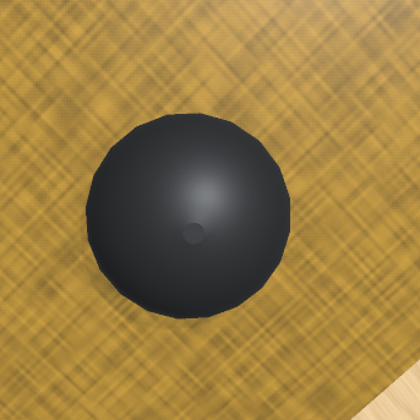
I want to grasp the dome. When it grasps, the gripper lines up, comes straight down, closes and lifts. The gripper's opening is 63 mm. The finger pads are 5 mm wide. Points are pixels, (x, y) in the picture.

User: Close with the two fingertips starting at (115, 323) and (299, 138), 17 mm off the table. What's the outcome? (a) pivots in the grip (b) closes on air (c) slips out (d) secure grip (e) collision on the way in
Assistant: c
